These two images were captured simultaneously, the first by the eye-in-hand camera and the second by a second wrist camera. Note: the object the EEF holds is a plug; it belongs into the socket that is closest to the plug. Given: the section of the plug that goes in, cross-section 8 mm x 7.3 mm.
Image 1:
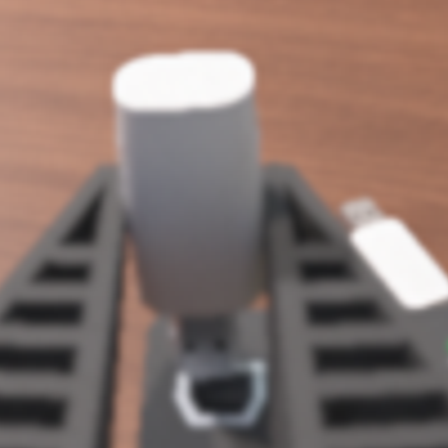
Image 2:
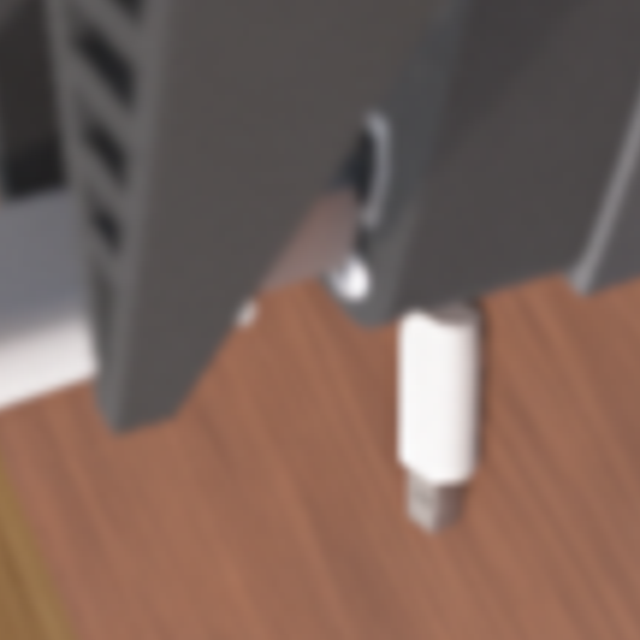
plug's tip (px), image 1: [207, 357]
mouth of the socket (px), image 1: [220, 392]
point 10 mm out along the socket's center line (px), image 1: [222, 337]
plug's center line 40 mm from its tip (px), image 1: [183, 86]
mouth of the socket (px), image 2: [350, 147]
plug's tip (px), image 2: [331, 202]
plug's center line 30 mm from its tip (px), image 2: [10, 299]
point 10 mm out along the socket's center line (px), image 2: [249, 170]
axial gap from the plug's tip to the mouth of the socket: 2.3 mm
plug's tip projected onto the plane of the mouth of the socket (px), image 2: [353, 197]
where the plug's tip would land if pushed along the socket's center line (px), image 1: [207, 369]

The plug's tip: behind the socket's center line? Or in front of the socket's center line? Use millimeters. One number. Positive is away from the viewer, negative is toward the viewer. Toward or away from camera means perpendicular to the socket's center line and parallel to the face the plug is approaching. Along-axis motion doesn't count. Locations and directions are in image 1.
+4.0

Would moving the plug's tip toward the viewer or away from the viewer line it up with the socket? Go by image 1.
toward

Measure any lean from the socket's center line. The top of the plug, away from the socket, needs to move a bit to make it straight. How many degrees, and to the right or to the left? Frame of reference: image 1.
4° to the right

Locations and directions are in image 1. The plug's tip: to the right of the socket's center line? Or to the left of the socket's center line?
left

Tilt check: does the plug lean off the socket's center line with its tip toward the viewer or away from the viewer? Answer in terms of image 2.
away

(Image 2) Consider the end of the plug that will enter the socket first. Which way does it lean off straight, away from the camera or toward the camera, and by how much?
Away from the camera, 3°
